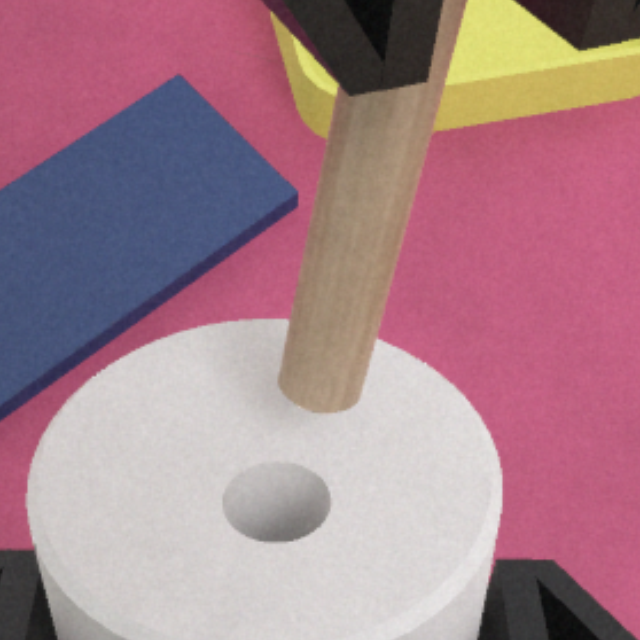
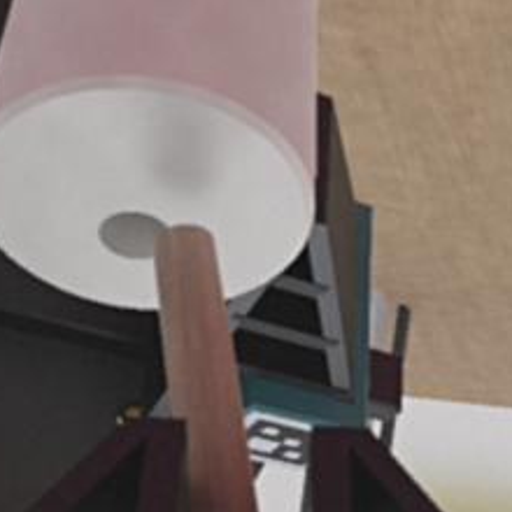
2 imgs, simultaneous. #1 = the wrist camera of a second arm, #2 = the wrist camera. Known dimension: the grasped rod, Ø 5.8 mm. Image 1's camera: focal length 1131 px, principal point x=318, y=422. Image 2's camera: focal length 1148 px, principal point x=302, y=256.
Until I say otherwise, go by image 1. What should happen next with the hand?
Tilt the grasped rod's rear end 10° left and 4° to the near side, pivoting on its leading end. Move the grasped rod 2.8 mm left and 6.3 mm to the near side. Then slide it straight in.
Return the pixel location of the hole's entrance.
x=276, y=500
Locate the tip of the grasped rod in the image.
x=317, y=393
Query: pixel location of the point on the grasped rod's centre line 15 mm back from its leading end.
x=363, y=200
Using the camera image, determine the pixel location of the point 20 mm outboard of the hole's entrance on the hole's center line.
x=272, y=255
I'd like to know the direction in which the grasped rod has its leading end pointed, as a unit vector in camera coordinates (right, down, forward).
[-0.18, 0.76, 0.62]
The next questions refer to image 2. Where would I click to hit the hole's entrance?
x=135, y=236
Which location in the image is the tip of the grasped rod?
x=182, y=239
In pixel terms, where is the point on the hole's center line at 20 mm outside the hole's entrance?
x=110, y=412
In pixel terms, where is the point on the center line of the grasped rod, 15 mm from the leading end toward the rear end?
x=201, y=373
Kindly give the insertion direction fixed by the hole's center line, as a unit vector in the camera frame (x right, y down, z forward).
[0.02, -0.77, 0.63]
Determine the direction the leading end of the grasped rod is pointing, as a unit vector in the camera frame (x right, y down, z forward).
[-0.17, -0.77, 0.62]
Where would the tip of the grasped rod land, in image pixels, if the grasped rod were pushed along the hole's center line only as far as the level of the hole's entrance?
x=186, y=206
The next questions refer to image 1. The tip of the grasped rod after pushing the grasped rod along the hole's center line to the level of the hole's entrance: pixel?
x=317, y=434
